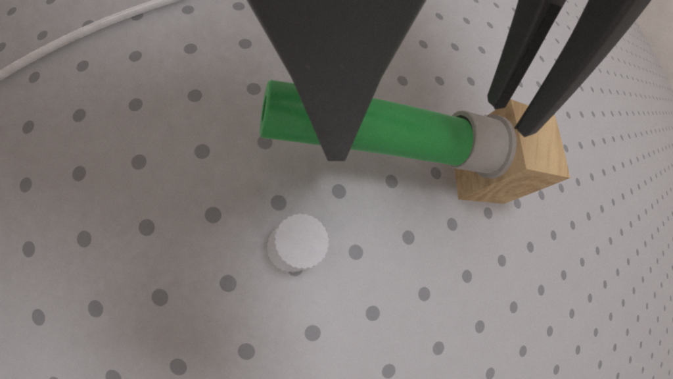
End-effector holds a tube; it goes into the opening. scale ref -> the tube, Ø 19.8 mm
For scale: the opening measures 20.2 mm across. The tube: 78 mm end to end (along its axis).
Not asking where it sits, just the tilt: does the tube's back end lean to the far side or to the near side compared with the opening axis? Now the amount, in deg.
Far side, 0.3°
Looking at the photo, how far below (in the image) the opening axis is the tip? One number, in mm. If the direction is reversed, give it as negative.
1.1
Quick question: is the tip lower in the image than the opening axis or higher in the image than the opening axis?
Lower
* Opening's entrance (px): x=457, y=139
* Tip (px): x=457, y=141
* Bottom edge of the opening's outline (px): x=452, y=162
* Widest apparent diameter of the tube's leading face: 48 px
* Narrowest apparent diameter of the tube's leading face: 28 px
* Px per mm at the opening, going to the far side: 1.4
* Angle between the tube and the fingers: 70.9°
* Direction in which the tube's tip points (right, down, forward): [0.95, 0.09, 0.31]
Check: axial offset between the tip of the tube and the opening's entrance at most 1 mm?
Yes
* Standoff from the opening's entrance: 0.2 mm
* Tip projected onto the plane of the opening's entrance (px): x=458, y=142
